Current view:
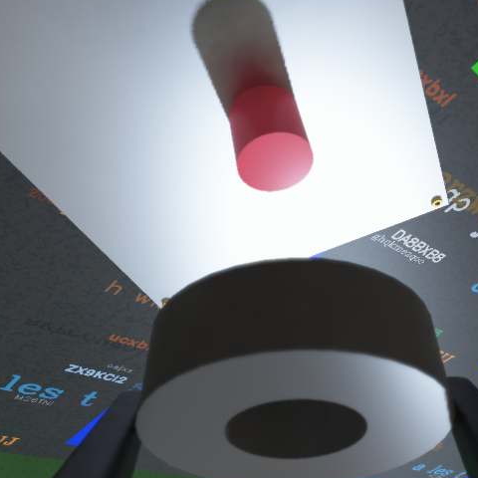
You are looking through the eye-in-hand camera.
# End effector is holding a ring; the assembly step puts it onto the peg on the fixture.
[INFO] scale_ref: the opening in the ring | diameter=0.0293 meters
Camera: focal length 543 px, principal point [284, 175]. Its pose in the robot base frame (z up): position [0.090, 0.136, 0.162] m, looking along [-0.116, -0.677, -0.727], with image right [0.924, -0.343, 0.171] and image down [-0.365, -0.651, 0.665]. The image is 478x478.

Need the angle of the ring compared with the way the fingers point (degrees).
24 deg
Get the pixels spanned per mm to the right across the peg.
3.1
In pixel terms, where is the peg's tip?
[275, 163]
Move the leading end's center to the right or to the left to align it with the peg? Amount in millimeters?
Right, 6.3 mm
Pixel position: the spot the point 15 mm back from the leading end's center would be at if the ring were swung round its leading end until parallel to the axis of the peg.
[305, 407]
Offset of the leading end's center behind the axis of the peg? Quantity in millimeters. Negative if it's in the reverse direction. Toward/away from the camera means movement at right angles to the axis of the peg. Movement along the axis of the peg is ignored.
-4.6
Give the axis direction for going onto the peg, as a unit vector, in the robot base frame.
[0.00, 0.00, -1.00]
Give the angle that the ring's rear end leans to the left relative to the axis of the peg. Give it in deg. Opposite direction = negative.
8
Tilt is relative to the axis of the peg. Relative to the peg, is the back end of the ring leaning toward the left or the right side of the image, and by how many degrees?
Toward the left side, 8 degrees
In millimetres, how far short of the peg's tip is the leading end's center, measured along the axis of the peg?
67.2 mm
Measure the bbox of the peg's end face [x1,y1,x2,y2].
[236, 132, 313, 191]
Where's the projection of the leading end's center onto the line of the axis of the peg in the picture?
[320, 347]
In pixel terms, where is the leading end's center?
[292, 343]
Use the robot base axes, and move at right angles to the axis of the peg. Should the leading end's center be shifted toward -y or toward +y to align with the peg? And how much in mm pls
-y, 5.9 mm
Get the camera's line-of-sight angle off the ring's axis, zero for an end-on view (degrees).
60 deg
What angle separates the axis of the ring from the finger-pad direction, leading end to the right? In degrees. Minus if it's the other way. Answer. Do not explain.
0
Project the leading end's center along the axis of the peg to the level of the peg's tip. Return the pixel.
[254, 157]
